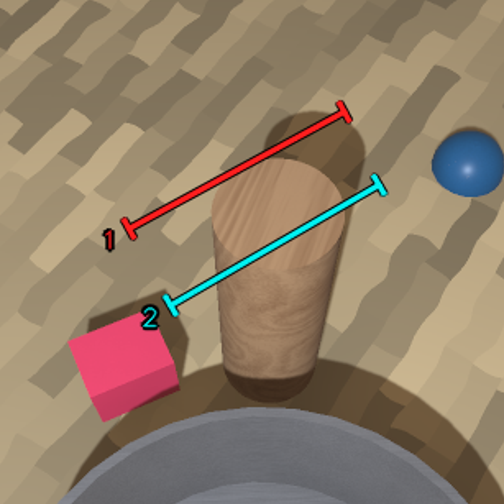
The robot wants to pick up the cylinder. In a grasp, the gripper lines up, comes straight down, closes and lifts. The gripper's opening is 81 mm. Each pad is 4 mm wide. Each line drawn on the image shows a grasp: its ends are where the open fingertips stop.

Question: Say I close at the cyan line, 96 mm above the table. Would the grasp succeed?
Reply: Yes.
